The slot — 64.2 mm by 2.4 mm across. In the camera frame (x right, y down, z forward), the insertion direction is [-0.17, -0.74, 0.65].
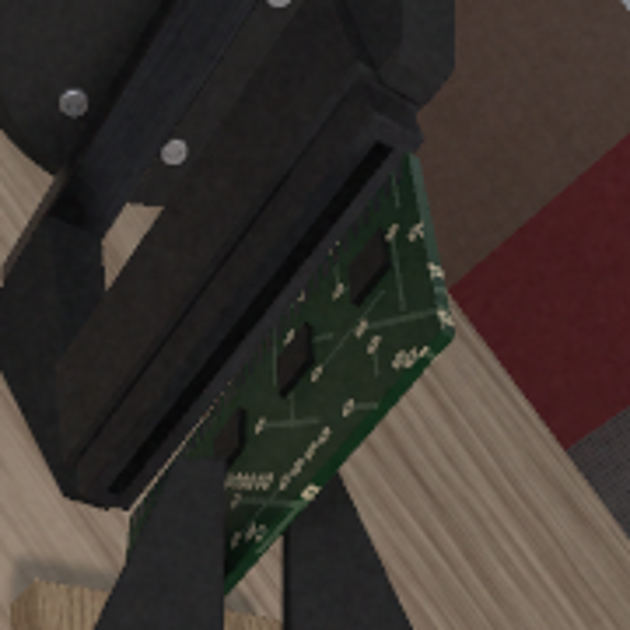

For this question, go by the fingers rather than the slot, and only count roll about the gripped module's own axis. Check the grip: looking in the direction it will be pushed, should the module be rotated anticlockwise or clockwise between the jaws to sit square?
It should be rotated anticlockwise between the jaws.
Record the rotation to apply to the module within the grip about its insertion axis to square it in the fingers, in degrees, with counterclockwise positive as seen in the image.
+29°
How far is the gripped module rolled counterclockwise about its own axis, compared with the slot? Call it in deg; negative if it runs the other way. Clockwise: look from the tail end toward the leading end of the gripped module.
+1
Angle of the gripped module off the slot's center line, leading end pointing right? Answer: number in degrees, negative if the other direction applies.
+8
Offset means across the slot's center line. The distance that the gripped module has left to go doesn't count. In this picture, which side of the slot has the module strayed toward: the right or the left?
It has strayed toward the right.
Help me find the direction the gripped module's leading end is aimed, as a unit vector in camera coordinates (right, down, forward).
[-0.01, -0.67, 0.74]
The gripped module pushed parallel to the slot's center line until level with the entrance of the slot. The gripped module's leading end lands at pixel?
(250, 319)
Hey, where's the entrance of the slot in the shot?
(234, 339)
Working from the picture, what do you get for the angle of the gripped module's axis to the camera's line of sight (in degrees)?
35°
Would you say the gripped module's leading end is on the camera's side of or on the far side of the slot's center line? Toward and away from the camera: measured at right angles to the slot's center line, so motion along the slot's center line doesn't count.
Camera's side
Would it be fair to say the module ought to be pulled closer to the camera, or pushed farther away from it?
pushed
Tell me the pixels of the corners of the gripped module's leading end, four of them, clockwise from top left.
(401, 158), (413, 165), (144, 513), (134, 508)
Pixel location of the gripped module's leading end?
(258, 355)
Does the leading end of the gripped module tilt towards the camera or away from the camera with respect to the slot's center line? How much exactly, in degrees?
Away, 8°
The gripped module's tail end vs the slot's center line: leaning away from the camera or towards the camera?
Towards
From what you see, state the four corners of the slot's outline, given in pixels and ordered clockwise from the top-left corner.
(375, 144), (391, 153), (122, 495), (107, 490)
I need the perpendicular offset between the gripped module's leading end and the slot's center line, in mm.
3.7 mm
